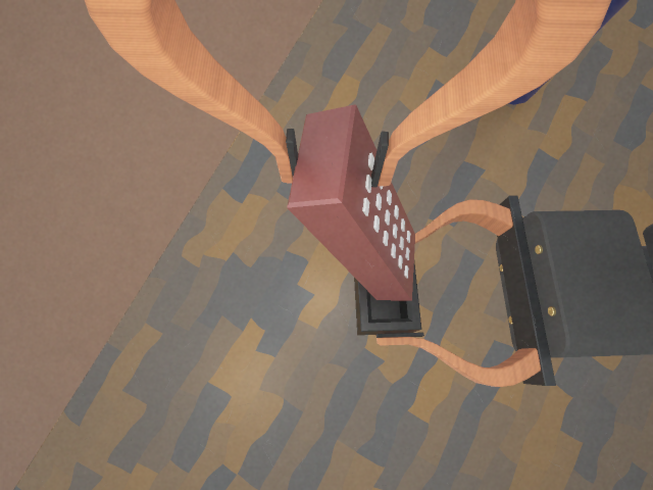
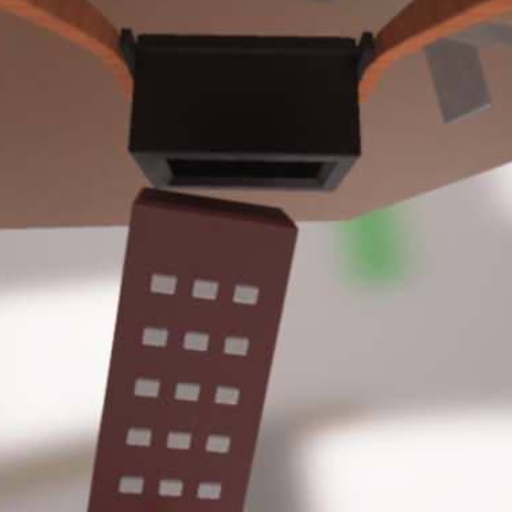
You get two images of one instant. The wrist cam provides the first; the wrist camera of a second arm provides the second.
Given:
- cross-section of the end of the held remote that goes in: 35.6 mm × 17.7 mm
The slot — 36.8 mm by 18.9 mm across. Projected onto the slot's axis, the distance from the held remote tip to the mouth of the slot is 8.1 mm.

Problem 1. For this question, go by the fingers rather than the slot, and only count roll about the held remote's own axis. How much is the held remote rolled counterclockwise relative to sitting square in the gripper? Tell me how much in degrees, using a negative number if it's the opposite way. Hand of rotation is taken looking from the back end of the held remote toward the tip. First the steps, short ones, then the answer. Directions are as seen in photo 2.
Across its tip, its midline runs from (141, 192) to (286, 214)
Square in the fingers, that would run from (142, 191) to (288, 216)
So it's rolled about 6° clockwise
=> -6

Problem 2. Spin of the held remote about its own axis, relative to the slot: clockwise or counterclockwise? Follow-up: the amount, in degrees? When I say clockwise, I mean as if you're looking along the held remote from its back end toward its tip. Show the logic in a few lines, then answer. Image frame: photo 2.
Across its tip, its midline runs from (141, 192) to (286, 214)
Matched to the slot, that would run from (143, 190) to (288, 217)
So it's rolled about 9° clockwise
=> 9° clockwise

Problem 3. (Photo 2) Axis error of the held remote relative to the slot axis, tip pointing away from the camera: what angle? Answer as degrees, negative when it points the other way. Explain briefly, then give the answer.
If it were straight, the held remote would be seen about 77° from end-on
It's seen about 101° from end-on
Its back end leans 101 - 77 = 24° farther from the camera, so its tip points closer to the camera
=> -24

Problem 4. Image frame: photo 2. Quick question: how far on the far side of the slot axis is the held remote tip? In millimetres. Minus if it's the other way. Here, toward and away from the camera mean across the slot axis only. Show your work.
Photo 2: tip at (215, 203), slot at (244, 174)
Photo 1: tip at (396, 267), slot at (387, 283)
Let g be the gap along the axis, d the offset away from photo 2's camera, and s the offset to the right in photo 2
s ≈ -6.5 mm
In photo 2 it looks 6.7 mm out along the axis: 0.96 g + 0.28 d + 0.01 s = 6.7
In photo 1 it looks -0.9 mm across the axis (right is positive): -0.79 d + 0.61 s = -0.9
Solving: g = 8.2 mm, d = -3.9 mm
=> -3.9

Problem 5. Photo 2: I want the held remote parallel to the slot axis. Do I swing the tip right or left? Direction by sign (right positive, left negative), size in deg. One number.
-8

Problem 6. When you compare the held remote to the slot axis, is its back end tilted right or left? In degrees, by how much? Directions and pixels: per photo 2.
8° left

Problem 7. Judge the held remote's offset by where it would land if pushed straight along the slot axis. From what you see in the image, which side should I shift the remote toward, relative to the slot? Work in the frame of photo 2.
The right

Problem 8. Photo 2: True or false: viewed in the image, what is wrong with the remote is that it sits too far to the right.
False
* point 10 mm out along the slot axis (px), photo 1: (390, 279)
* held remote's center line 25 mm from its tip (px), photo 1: (383, 247)
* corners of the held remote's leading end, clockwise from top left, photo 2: (144, 186), (280, 207), (294, 222), (138, 198)
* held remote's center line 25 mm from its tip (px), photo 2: (198, 306)
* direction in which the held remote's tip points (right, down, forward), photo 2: [0.17, -0.97, -0.14]
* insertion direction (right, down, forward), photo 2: [0.02, -0.97, 0.25]
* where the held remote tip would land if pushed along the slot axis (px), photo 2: (216, 169)
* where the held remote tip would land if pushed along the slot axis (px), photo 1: (394, 271)

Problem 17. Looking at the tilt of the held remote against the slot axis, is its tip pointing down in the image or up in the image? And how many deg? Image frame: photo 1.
8° down

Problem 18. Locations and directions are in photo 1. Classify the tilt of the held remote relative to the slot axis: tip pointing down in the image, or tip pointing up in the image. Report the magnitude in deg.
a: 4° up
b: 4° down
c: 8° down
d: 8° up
c
